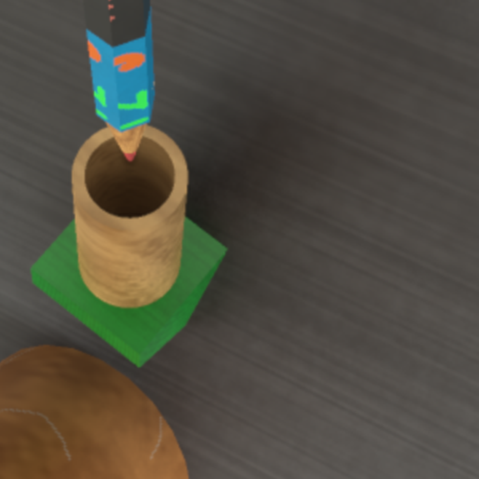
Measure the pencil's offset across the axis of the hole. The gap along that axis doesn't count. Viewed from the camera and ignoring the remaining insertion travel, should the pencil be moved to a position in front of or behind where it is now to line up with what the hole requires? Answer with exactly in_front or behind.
behind
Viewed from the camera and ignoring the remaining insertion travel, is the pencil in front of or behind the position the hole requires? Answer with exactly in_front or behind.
in_front
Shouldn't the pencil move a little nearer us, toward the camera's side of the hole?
No
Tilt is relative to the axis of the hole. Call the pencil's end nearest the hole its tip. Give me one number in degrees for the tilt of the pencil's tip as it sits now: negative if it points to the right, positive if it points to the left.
-2.1°
